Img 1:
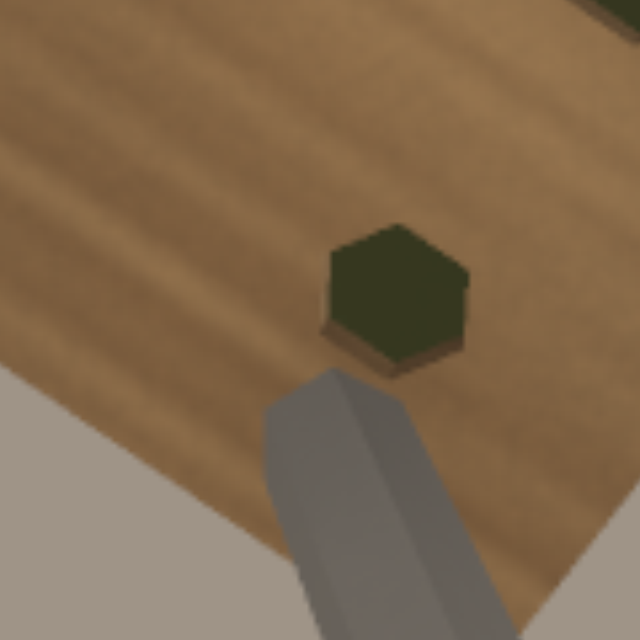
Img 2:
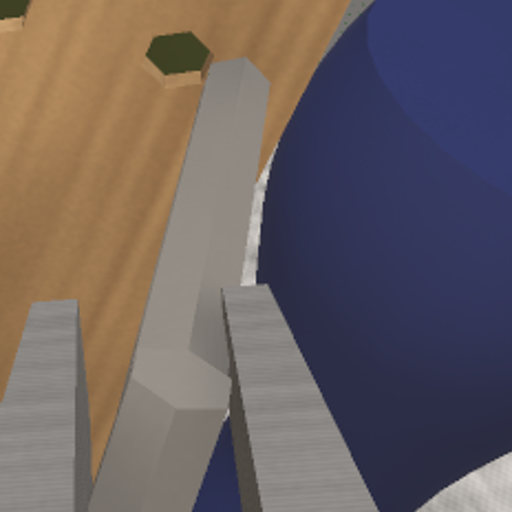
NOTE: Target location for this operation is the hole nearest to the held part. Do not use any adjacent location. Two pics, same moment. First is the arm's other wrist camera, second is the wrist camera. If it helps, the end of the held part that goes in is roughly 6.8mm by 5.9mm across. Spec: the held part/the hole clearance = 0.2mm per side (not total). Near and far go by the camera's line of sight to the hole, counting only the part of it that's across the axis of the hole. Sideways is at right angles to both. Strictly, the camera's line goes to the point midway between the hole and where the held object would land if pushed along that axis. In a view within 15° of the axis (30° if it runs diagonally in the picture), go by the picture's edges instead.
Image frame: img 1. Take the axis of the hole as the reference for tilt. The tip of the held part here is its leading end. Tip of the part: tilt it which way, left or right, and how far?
16° to the right
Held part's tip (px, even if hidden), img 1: [332, 439]
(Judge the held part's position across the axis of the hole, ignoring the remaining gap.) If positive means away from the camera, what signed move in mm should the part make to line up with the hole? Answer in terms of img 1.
-6 mm
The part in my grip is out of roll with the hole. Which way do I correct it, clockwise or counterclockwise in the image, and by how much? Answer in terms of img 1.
Clockwise, by 4°.
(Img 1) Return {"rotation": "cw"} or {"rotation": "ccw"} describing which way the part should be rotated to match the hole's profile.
{"rotation": "cw"}
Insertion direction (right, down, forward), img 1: [0.15, -0.31, 0.94]
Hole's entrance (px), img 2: [177, 60]
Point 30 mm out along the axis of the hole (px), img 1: [267, 592]
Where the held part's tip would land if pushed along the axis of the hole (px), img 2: [234, 67]
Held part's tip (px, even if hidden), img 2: [235, 87]
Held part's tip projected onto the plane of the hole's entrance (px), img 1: [344, 412]
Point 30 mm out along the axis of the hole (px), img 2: [177, 275]
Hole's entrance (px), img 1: [393, 302]
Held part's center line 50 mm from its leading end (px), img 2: [182, 343]
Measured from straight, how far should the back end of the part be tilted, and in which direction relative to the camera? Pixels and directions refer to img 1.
9°, away from the camera
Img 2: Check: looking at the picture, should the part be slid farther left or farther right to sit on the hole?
Farther left
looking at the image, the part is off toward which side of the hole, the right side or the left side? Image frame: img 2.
the right side
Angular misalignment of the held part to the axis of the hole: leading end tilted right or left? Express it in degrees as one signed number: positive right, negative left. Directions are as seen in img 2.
5
